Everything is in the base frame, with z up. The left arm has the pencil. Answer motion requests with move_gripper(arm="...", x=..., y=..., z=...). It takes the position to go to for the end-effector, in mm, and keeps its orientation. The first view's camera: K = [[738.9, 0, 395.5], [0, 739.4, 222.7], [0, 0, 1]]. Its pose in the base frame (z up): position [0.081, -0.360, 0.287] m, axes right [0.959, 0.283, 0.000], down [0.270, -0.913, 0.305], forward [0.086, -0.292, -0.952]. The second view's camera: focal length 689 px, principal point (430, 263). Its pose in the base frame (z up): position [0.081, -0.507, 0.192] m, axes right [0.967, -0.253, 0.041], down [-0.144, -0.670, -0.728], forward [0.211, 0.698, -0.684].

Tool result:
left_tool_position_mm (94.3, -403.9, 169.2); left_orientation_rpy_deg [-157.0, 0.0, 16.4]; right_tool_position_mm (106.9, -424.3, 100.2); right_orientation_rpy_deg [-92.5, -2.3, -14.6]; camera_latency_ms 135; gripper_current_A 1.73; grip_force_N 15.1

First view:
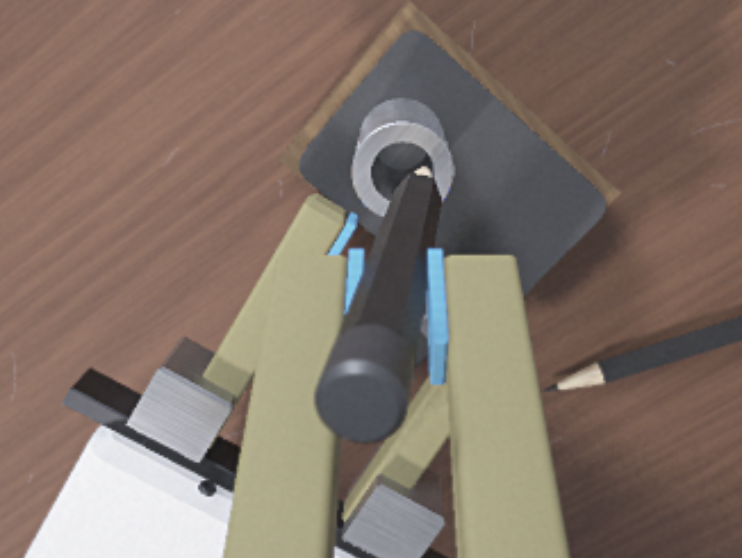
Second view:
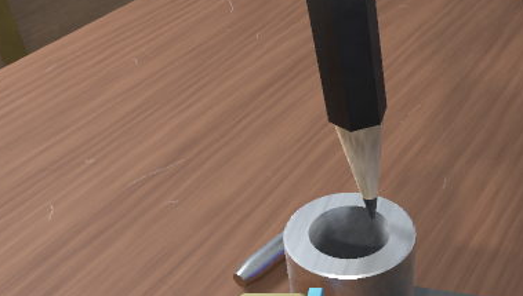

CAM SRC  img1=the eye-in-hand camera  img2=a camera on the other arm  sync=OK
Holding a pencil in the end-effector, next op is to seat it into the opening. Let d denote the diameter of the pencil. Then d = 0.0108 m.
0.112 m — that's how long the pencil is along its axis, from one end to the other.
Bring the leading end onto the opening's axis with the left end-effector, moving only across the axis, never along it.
move_gripper(arm="left", x=89.1, y=-407.0, z=169.2)

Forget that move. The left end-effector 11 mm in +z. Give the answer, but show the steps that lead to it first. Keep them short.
Now at (94.3, -403.9, 169.2)
Move by (0.0, 0.0, 11.0)
x: 94.3 + 0.0 = 94.3
y: -403.9 + 0.0 = -403.9
z: 169.2 + 11.0 = 180.2
So: move_gripper(arm="left", x=94.3, y=-403.9, z=180.2)
